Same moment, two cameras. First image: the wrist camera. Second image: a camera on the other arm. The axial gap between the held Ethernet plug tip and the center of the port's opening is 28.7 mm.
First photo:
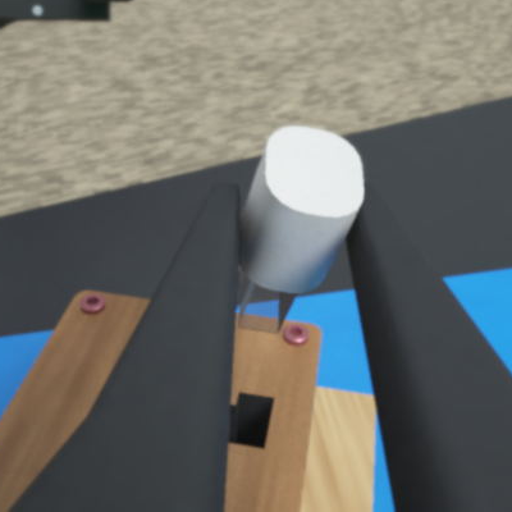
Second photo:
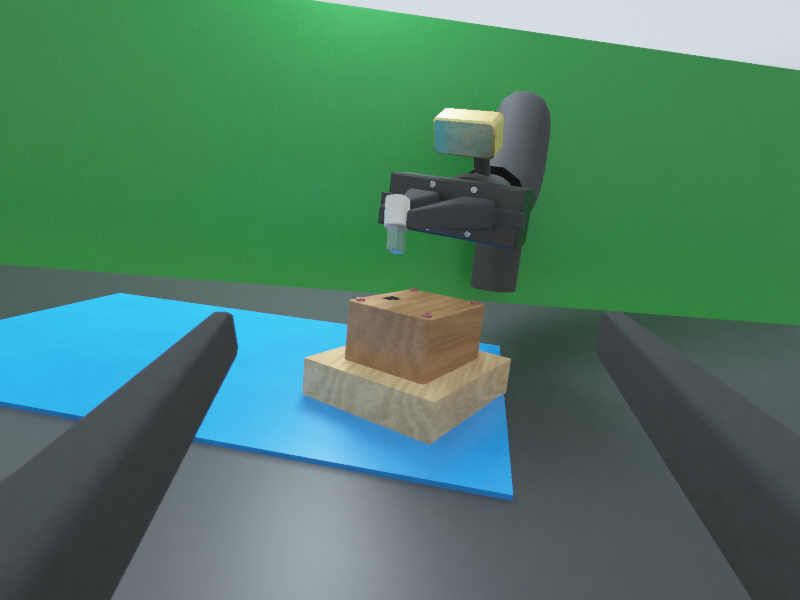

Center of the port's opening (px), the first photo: [251, 419]
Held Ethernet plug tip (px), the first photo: [259, 300]
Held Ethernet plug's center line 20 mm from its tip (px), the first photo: [289, 229]
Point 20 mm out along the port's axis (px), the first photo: [256, 339]
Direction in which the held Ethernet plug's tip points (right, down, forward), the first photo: [-0.23, 0.66, 0.71]
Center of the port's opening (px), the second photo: [391, 298]
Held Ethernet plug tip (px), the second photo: [395, 251]
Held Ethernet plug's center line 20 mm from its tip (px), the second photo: [396, 219]
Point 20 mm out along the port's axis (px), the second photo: [394, 265]
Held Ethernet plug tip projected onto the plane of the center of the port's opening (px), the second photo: [390, 298]
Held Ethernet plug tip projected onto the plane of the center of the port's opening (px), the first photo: [251, 419]
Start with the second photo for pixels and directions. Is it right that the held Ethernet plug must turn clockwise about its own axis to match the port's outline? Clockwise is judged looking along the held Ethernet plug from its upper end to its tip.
Yes
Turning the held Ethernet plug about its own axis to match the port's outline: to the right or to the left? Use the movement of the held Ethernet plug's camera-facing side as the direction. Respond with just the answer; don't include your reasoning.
Left
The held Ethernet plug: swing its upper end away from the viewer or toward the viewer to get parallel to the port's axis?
Toward
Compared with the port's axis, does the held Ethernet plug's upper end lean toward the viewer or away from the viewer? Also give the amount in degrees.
20° away
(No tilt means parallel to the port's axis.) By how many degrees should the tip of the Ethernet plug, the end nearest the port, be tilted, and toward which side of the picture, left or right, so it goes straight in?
2° to the left
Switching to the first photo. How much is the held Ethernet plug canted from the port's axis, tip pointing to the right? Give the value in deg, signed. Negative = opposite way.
-11
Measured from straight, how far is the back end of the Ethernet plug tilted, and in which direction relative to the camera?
17°, toward the camera
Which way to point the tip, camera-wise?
Toward the camera.
